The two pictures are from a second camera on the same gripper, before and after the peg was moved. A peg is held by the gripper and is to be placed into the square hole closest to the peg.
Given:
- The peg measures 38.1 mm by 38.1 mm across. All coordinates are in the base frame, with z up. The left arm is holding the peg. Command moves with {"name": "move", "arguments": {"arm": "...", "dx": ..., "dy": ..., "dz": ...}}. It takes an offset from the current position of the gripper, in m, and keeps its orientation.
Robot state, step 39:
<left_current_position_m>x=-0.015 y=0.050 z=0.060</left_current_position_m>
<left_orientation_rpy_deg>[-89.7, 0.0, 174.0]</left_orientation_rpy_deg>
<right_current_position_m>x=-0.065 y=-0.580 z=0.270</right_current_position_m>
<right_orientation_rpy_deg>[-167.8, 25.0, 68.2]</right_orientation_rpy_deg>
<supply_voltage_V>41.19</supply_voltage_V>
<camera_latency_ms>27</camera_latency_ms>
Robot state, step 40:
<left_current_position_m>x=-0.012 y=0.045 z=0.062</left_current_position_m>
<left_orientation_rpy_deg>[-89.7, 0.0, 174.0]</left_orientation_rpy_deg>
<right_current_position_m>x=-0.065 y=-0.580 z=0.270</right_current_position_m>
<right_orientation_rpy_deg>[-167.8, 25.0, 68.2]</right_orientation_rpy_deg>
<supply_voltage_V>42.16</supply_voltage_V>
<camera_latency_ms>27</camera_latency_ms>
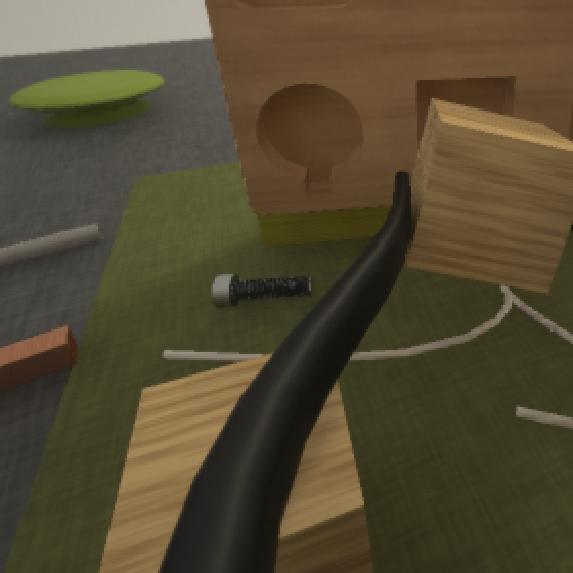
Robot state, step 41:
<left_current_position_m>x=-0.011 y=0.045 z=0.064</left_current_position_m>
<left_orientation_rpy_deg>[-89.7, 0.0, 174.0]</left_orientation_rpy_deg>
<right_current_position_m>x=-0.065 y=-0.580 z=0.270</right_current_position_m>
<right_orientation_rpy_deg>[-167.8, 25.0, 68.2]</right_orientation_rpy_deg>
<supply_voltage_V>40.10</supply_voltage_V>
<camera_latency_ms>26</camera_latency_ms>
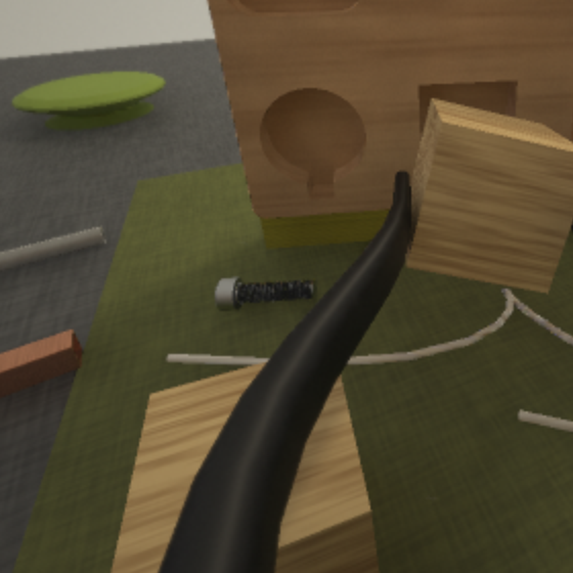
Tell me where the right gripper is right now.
x=-0.065 y=-0.580 z=0.270
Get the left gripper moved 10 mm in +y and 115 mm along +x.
{"name": "move", "arguments": {"arm": "left", "dx": 0.115, "dy": 0.010, "dz": 0.000}}
